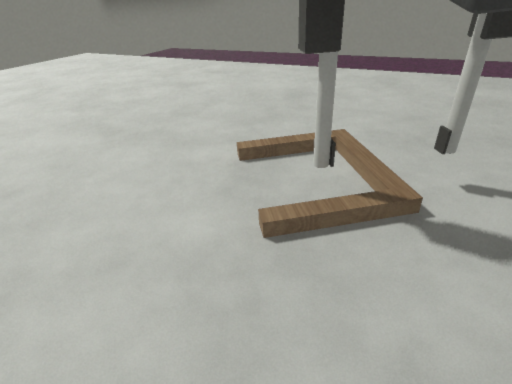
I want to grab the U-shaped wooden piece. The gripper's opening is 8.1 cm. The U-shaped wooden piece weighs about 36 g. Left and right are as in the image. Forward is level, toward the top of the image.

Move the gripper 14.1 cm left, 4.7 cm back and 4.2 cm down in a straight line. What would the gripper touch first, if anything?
The U-shaped wooden piece
